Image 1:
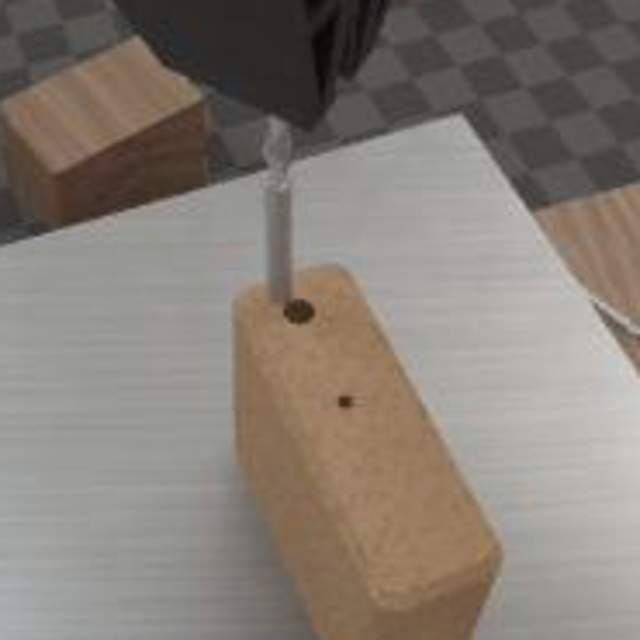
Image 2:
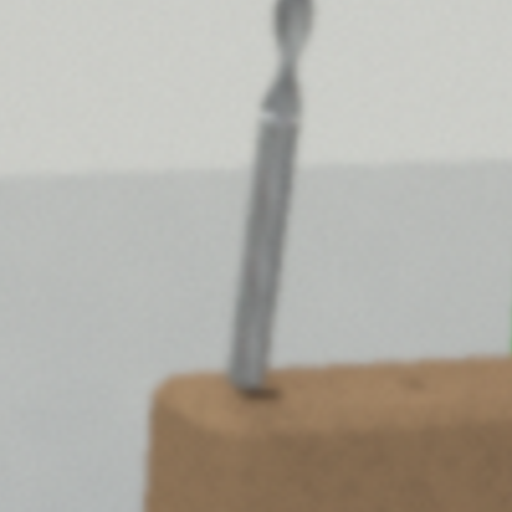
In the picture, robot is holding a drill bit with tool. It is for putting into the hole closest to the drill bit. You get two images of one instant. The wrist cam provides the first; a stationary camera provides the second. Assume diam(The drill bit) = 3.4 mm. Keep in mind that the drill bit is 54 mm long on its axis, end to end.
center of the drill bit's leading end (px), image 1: (279, 295)
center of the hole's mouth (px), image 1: (299, 311)
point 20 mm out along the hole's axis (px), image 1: (304, 210)
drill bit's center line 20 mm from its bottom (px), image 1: (277, 199)
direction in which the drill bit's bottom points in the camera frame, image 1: [0.02, 0.64, 0.77]
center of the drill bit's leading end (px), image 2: (245, 385)
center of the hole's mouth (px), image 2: (261, 393)
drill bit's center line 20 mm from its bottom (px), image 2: (274, 161)
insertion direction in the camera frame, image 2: [-0.10, 0.96, 0.25]
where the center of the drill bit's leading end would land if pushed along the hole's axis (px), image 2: (244, 400)
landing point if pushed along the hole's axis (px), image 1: (279, 301)

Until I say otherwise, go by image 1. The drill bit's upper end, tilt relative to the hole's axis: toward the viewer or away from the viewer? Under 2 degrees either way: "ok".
toward

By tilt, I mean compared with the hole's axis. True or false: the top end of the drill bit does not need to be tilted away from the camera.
False

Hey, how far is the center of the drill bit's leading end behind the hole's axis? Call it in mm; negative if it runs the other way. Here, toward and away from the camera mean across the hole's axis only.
+1

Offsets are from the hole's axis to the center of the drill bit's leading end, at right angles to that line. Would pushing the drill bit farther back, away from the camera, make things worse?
Yes

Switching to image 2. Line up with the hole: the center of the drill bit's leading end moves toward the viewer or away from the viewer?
away

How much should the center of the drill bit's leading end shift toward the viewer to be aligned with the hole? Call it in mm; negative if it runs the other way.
-3
